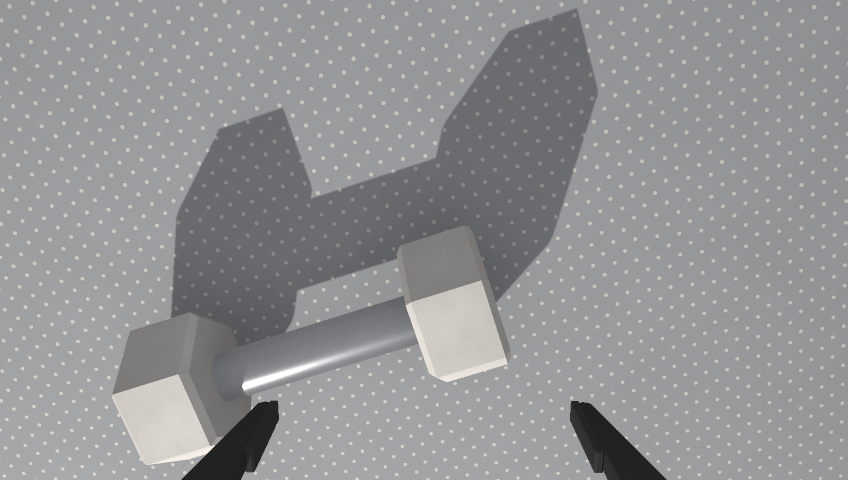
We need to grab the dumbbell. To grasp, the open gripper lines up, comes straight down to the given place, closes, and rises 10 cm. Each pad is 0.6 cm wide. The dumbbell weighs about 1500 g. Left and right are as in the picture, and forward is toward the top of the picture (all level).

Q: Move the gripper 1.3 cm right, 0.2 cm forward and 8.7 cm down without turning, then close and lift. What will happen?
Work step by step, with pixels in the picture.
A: Open fingertips: [360, 300] and [552, 300]
Their height above the table: 6.7 cm
Way in: clear.
Between the pads: nothing. They close 0.5 cm short of it.
Answer: The fingers miss it, and close on air.
